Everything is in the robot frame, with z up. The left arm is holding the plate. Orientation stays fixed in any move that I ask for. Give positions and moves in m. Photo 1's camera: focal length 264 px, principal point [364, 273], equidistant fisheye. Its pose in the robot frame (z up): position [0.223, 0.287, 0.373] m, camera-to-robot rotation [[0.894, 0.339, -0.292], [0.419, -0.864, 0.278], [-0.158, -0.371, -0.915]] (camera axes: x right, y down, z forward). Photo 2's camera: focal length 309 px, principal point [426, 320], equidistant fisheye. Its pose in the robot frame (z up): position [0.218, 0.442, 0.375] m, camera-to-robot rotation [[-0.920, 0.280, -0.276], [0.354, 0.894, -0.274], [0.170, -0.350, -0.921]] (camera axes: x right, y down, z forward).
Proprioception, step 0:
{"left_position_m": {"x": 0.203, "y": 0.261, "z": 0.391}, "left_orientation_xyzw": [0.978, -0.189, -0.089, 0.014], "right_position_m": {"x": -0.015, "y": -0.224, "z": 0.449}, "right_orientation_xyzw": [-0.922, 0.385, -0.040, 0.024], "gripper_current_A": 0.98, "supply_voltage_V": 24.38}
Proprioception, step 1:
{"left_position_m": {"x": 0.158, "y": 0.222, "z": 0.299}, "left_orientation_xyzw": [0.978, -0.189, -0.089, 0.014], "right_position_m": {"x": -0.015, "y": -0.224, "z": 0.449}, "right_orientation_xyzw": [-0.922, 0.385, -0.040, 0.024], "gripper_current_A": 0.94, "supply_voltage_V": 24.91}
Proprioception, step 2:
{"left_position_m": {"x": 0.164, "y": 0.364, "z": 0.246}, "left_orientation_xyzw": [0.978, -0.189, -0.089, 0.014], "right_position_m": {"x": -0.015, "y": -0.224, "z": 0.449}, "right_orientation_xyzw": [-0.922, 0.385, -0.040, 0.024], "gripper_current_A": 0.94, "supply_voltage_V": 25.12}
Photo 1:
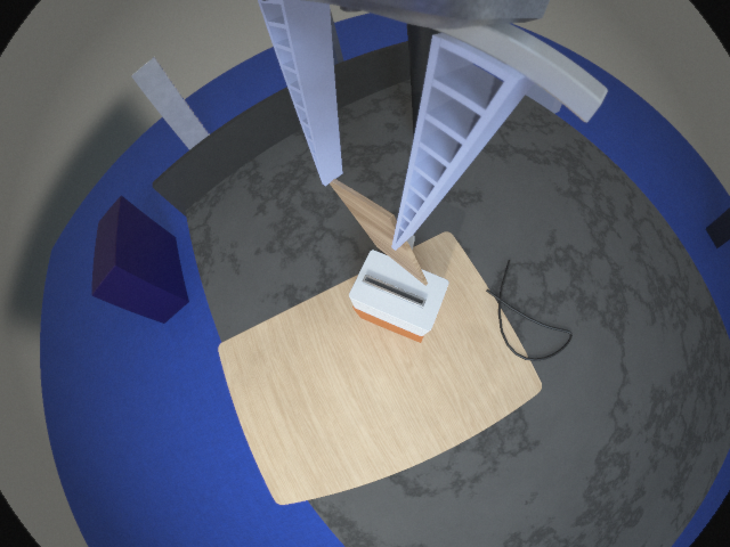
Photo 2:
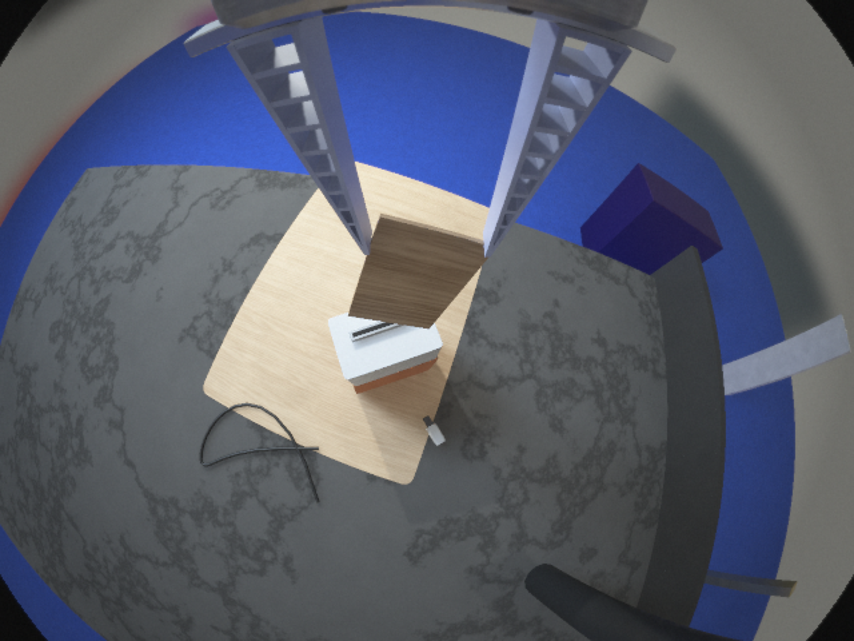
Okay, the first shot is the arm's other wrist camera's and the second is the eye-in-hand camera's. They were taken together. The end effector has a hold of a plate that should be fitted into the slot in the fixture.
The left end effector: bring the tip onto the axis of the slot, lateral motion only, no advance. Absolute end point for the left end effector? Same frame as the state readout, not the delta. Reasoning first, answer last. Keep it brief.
Now at {"x": 0.164, "y": 0.364, "z": 0.246}
Move by {"x": 0.000, "y": -0.013, "z": 0.000}
x: 0.164 + 0.000 = 0.164
y: 0.364 - 0.013 = 0.351
z: 0.246 + 0.000 = 0.246
=> {"x": 0.164, "y": 0.351, "z": 0.246}
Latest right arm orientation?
[-0.922, 0.385, -0.040, 0.024]
